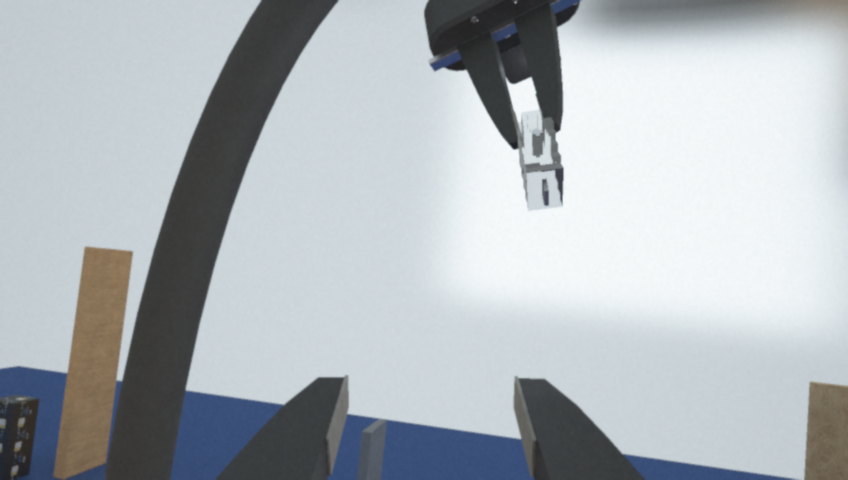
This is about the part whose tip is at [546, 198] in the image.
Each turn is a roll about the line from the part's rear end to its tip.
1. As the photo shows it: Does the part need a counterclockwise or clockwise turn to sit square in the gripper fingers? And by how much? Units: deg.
counterclockwise, 19 degrees
